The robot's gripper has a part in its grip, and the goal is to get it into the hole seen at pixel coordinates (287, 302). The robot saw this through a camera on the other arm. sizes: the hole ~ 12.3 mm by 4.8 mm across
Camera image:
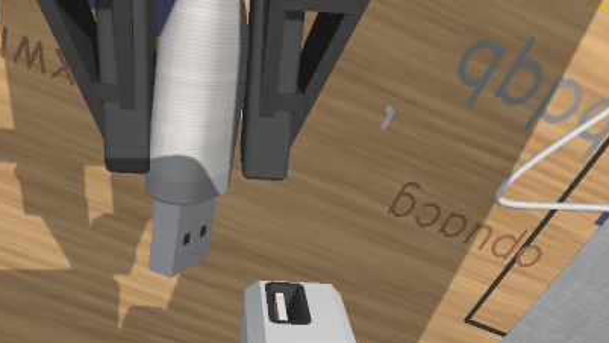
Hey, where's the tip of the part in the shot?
(178, 263)
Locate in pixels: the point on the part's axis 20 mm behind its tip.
(195, 137)
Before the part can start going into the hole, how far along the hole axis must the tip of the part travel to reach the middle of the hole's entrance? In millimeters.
4.9 mm
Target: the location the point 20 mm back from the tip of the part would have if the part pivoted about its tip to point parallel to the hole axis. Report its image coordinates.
(180, 137)
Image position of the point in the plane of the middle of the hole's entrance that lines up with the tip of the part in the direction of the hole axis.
(178, 290)
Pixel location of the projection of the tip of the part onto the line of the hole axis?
(290, 275)
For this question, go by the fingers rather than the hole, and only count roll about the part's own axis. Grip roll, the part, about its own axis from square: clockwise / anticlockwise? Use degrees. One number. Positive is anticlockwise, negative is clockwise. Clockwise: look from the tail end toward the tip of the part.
-28
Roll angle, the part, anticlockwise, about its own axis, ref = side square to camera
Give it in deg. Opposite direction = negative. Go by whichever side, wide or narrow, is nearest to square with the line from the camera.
-28
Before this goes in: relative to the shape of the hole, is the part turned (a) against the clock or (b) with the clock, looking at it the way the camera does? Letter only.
b
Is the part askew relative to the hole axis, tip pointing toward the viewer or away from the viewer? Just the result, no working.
Toward
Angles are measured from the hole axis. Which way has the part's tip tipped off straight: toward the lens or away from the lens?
Toward the lens, by 3°.
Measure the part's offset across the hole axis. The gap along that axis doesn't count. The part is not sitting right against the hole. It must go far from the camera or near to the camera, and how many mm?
Near to the camera, by 1.5 mm.
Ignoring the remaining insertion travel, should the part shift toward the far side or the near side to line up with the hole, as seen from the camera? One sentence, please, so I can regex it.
It should shift toward the near side.
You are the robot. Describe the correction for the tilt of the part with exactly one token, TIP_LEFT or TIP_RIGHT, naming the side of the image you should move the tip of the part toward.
TIP_RIGHT
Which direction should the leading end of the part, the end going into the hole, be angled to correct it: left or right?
right
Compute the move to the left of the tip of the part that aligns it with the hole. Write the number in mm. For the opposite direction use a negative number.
-18.5
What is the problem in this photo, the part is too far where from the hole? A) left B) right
A
